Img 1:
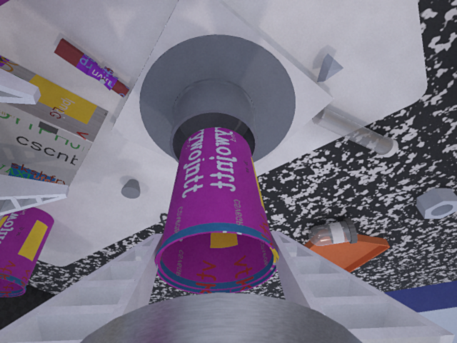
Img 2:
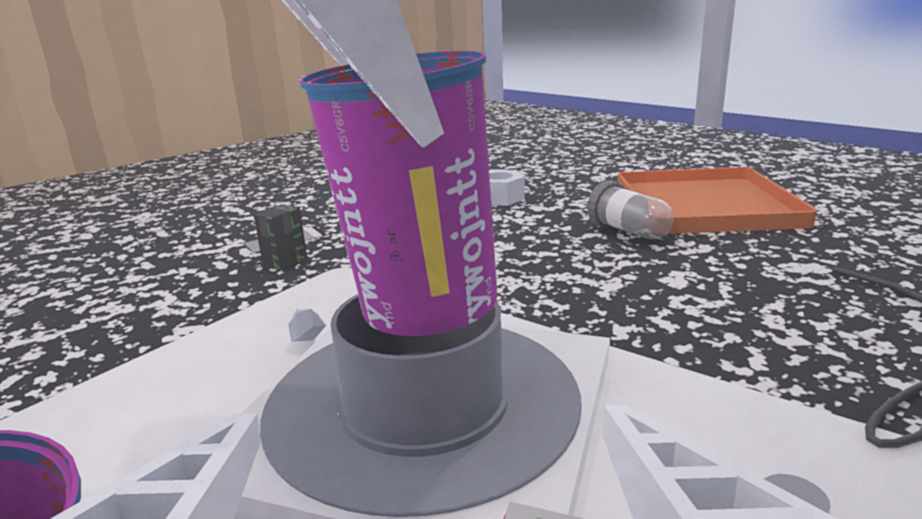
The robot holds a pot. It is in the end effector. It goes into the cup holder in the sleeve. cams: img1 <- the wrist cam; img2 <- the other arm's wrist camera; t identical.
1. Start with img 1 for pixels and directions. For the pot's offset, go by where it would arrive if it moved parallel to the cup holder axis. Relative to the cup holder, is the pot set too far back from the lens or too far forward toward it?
Too far back from the lens, 6.2 mm.

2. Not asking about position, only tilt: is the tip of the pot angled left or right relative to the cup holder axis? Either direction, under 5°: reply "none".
none

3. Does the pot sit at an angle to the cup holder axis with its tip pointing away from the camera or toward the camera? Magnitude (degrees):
4° away

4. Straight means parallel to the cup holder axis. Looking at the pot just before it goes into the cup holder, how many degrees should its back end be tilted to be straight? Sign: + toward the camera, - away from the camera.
-4°
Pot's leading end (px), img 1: (216,157)
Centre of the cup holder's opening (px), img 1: (214,147)
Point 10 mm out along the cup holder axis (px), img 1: (214,156)
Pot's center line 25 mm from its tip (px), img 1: (216,180)
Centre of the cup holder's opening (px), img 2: (416,313)
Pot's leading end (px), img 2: (430,300)
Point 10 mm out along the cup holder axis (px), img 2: (414,290)
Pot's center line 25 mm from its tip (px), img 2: (420,241)
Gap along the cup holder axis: 4.1 mm
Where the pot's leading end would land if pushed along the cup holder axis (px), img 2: (430,309)
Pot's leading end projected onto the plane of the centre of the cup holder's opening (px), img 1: (216,153)

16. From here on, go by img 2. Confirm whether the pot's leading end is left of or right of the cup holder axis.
Right
